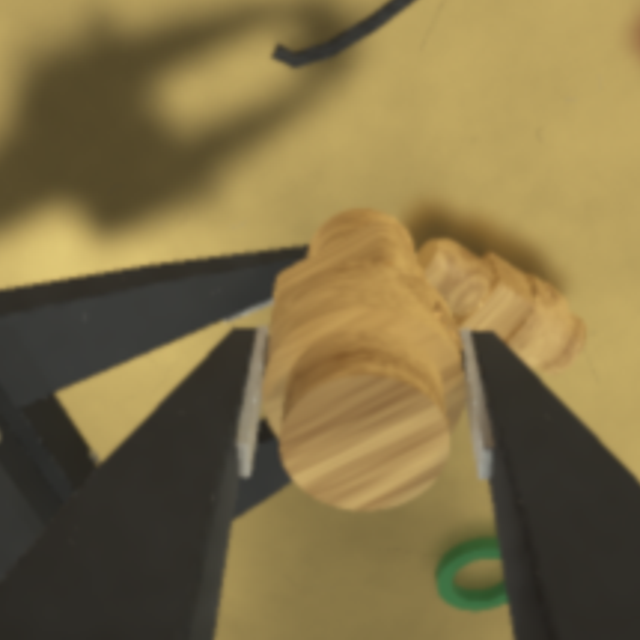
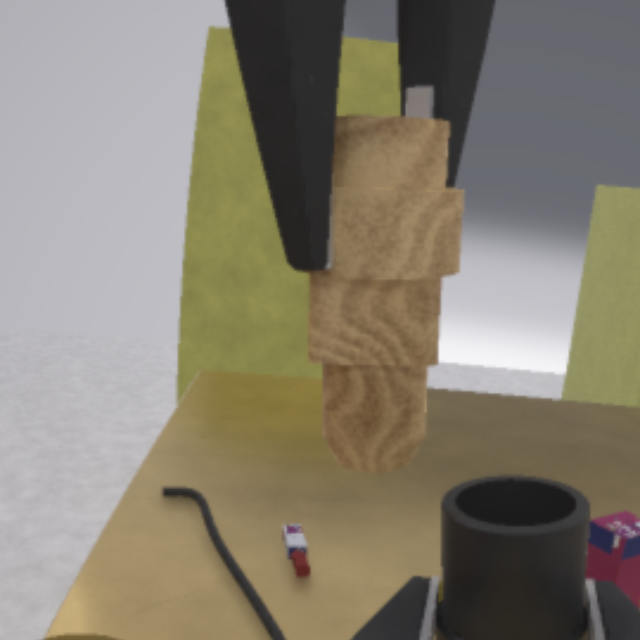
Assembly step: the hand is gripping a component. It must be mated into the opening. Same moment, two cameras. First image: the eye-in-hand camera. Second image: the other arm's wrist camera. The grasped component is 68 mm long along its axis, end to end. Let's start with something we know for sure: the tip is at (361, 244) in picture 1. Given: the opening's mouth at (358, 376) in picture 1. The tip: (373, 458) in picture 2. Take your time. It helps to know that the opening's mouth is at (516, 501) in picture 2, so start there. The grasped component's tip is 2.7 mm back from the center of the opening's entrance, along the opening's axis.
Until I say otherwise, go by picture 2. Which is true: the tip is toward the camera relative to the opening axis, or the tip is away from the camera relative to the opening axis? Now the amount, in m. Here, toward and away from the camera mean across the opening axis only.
Away, 0.0164 m

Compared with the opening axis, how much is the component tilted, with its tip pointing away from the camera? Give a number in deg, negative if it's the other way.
1.0

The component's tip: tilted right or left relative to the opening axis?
Left
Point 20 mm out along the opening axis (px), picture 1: (358, 425)
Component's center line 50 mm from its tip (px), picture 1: (363, 378)
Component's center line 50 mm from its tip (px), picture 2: (379, 212)
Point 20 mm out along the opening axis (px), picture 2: (519, 399)
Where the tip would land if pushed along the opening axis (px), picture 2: (373, 471)
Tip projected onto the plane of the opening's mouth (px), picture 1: (361, 239)
